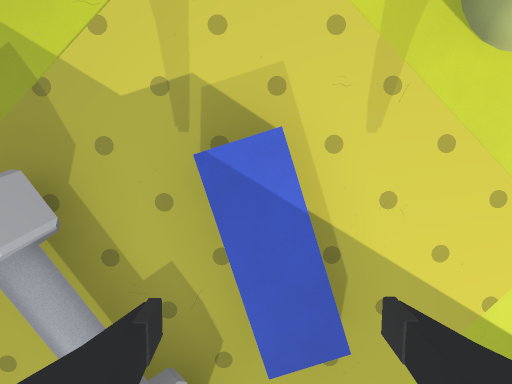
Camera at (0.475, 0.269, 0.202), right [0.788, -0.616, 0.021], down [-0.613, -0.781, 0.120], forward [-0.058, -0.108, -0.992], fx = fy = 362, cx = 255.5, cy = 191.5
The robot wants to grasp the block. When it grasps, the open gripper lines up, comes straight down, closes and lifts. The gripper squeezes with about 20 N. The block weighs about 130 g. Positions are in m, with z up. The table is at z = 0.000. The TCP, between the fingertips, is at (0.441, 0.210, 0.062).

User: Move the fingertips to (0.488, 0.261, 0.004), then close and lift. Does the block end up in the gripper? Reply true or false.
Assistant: true
